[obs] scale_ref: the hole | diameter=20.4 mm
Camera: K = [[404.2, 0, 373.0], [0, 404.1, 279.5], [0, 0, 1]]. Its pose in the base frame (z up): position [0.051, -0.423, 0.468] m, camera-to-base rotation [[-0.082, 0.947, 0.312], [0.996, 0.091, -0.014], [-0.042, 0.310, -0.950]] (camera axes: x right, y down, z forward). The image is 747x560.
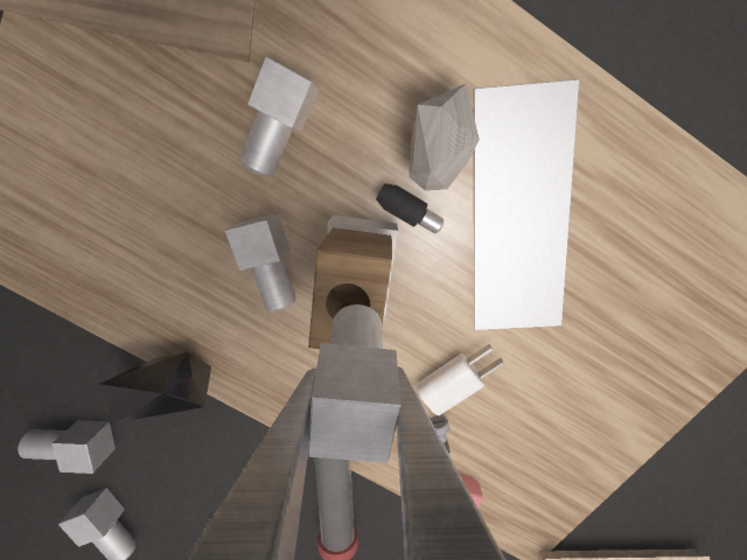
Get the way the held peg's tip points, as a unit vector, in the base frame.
[-0.19, -0.06, -0.98]
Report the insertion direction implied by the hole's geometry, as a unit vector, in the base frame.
[0.00, 0.00, -1.00]
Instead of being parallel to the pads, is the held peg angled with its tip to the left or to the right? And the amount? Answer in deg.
0°
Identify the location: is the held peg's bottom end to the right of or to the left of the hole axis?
Right
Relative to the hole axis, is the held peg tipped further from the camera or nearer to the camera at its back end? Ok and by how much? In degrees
10° further
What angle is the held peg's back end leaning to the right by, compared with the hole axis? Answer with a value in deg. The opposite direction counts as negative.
5
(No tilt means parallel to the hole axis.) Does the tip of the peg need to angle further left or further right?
Further right
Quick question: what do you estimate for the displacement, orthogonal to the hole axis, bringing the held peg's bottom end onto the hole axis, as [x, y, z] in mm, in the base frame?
[0.2, -5.8, 0.0]
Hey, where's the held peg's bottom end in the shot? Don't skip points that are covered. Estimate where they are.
(357, 322)
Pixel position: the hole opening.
(347, 304)
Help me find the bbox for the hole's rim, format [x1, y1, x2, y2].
[325, 283, 370, 325]
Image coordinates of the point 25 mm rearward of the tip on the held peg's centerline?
(355, 363)
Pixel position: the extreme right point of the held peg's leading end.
(376, 325)
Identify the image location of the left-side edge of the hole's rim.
(326, 299)
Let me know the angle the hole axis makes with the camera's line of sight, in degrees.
22
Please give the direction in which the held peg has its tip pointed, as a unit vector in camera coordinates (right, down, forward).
[-0.01, -0.49, 0.87]
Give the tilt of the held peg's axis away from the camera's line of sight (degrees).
35
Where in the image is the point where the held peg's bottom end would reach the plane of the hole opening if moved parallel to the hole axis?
(360, 305)
